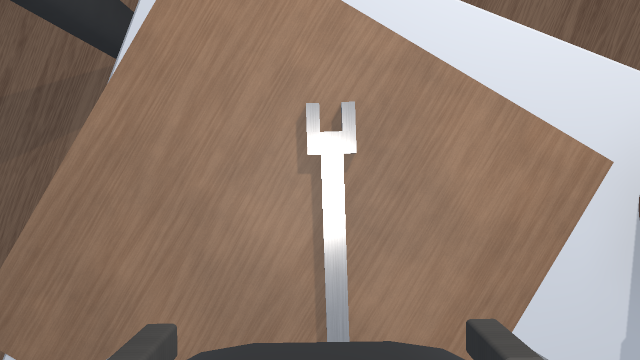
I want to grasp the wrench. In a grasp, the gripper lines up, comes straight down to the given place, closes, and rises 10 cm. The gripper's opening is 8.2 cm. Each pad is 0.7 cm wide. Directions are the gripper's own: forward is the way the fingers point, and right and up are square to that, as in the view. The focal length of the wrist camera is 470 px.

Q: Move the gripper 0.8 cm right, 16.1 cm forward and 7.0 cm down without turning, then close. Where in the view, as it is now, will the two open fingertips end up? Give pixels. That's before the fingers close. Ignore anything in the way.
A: [269, 358] and [399, 356]

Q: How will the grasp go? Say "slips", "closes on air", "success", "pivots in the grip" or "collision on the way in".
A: success
